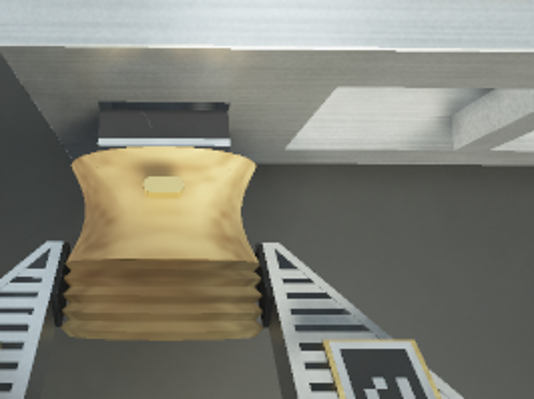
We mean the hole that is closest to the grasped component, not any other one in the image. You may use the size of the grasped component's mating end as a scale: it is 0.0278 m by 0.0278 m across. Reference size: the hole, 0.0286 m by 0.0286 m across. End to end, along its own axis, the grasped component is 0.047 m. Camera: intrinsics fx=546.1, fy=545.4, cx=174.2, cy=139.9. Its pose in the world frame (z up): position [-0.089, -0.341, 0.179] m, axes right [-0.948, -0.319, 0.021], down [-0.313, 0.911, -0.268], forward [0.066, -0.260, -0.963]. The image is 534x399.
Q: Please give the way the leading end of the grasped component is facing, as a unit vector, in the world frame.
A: [0.32, -0.95, 0.00]
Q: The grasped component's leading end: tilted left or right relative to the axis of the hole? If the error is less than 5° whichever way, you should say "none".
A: none
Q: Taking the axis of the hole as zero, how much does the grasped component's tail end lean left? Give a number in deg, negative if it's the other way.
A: 0
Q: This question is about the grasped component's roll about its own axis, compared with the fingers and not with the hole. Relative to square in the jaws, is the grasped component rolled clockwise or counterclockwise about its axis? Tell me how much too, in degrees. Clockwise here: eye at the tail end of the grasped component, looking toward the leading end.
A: 0°
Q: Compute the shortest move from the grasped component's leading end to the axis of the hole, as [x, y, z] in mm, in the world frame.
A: [0.0, 0.0, 0.0]
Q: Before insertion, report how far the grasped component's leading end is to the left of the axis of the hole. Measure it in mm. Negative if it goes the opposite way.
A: 0.0
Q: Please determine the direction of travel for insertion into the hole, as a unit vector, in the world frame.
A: [0.32, -0.95, 0.00]
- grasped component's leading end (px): (164, 127)
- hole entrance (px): (164, 122)
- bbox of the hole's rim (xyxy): [97, 101, 230, 138]
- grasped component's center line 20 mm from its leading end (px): (163, 211)
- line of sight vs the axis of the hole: 73°
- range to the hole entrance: 13.1 cm
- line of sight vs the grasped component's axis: 73°
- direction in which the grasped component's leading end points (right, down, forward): [0.00, -0.96, 0.27]
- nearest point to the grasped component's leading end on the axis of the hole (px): (164, 127)
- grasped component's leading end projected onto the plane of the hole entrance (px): (164, 122)
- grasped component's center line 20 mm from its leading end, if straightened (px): (163, 211)
